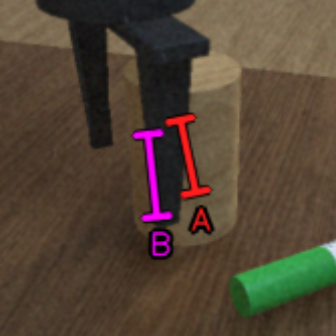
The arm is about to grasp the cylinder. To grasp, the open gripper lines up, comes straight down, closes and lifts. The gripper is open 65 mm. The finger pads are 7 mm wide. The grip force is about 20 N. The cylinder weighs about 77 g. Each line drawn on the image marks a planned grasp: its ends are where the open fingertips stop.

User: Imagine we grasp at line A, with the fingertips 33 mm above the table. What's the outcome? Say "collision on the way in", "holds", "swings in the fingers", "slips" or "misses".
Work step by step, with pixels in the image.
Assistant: Open fingertips: (180, 120) and (195, 192)
Way in: clear.
The fingers overlap it by 39 mm from their tips.
Width at the pads: 47 mm
Once gripped, the pads press on it head-on.
Weight: about 77 g
Center of mass: (184, 146), 2 mm horizontally from the middle of where it's gripped
The pads can hold that.
Answer: holds
